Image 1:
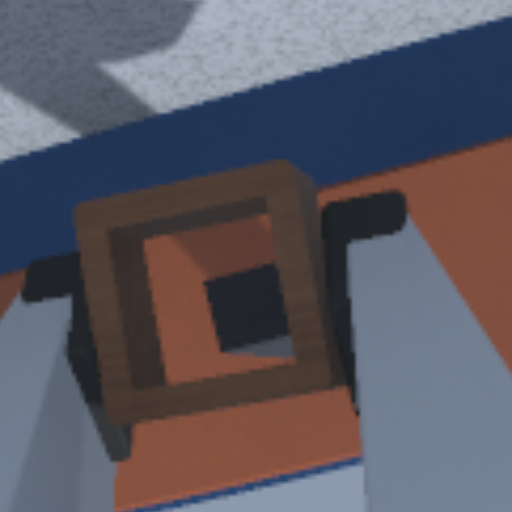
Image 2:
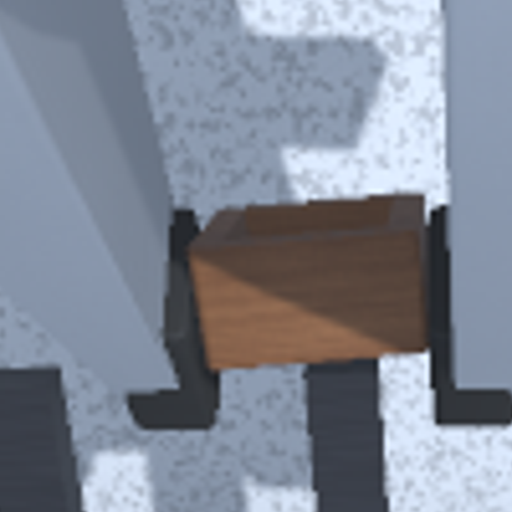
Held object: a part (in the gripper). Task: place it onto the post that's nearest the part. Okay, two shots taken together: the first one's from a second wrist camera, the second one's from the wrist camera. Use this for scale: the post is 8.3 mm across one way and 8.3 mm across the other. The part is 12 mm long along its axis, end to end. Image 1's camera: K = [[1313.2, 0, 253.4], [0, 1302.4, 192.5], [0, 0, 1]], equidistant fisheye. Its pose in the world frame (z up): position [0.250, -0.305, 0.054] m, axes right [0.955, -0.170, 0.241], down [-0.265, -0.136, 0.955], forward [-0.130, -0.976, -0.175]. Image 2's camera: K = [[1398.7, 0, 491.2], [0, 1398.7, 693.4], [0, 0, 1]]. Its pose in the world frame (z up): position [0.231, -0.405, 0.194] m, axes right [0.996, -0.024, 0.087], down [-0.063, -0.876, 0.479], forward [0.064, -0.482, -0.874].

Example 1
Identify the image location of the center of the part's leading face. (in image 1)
(228,299)
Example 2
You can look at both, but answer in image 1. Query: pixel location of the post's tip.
(247,307)
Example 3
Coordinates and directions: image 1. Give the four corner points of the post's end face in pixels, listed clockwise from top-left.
(202,281), (274,262), (292,334), (220,353)
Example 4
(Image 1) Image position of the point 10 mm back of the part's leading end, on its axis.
(204,295)
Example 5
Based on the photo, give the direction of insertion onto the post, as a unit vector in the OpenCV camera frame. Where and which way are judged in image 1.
[0.17, 0.14, 0.98]
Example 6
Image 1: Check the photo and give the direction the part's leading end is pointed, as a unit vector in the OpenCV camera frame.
[0.22, 0.12, 0.97]
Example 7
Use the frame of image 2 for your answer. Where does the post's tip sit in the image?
(341,362)
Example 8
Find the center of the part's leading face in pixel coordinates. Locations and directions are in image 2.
(327,334)
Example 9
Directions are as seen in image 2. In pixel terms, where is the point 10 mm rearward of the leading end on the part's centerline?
(314,240)
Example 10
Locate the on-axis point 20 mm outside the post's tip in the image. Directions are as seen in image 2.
(327,171)
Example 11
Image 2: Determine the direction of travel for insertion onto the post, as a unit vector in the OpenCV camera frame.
[0.02, 0.88, 0.48]
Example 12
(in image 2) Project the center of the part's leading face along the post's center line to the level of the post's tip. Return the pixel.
(329,360)
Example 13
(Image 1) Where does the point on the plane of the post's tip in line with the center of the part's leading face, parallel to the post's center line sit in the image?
(233,301)
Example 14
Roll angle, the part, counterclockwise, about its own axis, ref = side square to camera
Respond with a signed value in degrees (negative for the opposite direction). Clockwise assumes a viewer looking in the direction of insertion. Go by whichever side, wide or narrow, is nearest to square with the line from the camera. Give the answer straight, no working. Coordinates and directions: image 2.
-7
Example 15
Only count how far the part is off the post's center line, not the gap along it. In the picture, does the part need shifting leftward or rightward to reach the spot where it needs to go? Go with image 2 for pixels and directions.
It needs shifting rightward.
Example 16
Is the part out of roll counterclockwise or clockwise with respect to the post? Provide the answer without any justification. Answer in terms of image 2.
clockwise
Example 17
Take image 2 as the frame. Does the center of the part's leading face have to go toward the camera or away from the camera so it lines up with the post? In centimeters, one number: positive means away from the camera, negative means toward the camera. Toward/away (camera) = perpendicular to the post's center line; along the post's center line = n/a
-0.1
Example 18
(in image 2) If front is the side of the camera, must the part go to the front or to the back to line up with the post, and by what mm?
To the front, 1 mm.
